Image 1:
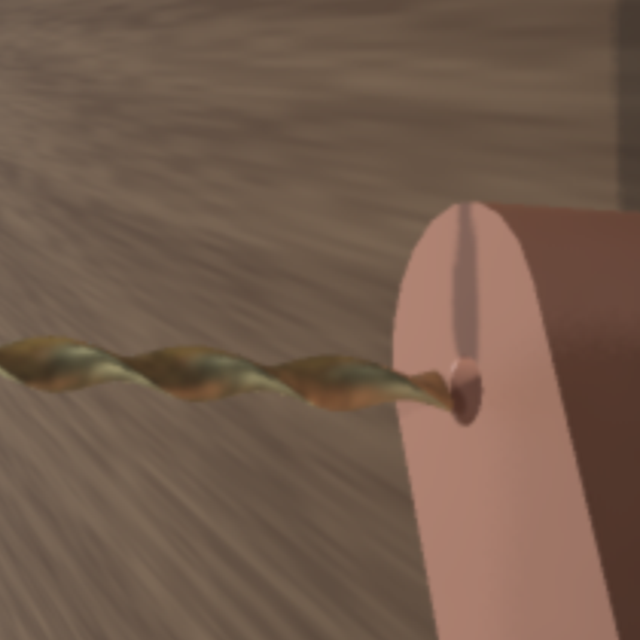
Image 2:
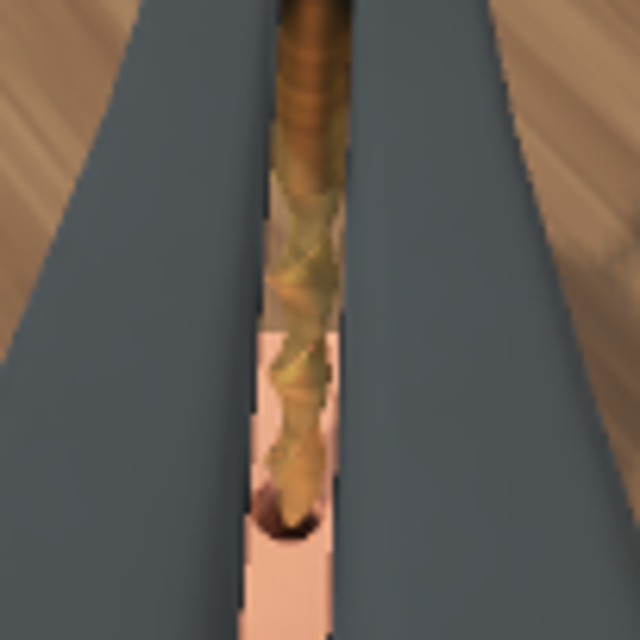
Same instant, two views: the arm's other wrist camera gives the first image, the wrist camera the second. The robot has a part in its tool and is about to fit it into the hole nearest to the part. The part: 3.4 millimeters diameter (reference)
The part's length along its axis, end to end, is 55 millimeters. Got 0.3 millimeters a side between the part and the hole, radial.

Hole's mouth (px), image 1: (464, 390)
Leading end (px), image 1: (441, 390)
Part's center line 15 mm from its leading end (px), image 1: (193, 373)
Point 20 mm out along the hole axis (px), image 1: (135, 368)
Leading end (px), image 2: (291, 497)
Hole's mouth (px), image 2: (288, 507)
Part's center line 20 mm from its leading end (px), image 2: (302, 292)
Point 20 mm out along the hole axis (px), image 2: (298, 305)
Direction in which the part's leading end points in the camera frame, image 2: [-0.02, 0.74, 0.68]
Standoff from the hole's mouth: 2 mm
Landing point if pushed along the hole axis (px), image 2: (291, 511)
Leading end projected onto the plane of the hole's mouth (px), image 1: (466, 392)
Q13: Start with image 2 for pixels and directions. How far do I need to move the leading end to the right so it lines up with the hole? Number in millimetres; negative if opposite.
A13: 0
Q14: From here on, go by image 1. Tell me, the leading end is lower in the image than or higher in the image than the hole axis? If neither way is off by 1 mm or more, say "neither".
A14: neither
